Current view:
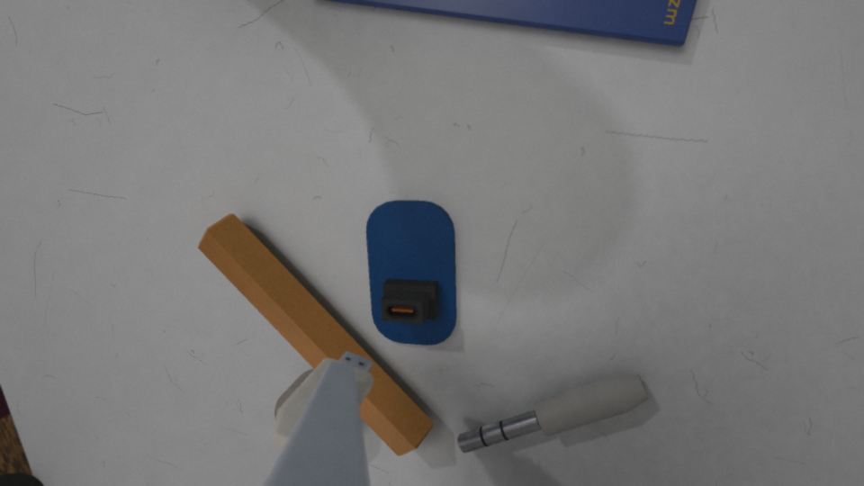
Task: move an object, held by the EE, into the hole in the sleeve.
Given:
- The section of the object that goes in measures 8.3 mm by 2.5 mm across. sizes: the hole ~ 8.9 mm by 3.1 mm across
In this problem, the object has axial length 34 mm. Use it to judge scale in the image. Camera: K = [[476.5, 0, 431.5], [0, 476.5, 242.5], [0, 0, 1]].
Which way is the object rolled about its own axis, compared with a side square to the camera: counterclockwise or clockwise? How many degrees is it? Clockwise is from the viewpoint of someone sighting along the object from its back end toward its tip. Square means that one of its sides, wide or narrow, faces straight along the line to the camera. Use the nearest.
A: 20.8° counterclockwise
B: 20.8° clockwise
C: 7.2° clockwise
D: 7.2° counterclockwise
A
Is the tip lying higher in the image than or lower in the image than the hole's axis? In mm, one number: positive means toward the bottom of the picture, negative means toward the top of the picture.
4.3
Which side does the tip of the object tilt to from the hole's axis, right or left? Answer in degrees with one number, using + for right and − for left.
0.2
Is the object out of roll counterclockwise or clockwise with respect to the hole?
Clockwise
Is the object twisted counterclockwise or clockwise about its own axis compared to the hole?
Clockwise
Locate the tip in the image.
(358, 359)
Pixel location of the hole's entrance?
(401, 311)
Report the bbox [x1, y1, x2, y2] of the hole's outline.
[387, 306, 415, 316]
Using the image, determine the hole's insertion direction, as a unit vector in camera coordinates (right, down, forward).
[0.23, -0.25, 0.94]
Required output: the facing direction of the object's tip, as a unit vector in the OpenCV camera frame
[0.24, -0.26, 0.94]
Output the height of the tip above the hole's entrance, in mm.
23.0 mm
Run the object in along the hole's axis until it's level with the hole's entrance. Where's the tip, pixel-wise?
(386, 323)
